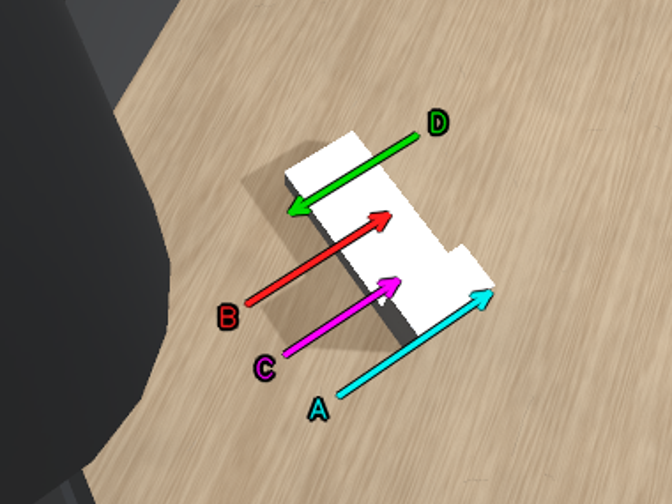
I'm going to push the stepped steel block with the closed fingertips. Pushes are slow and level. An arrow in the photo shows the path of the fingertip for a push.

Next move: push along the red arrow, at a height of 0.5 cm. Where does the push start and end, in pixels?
From (248, 303) to (387, 215)

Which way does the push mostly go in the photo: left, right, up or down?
right

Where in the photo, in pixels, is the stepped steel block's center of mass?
(391, 251)

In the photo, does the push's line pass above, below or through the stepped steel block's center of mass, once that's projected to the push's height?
Above it

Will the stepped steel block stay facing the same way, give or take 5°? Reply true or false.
false
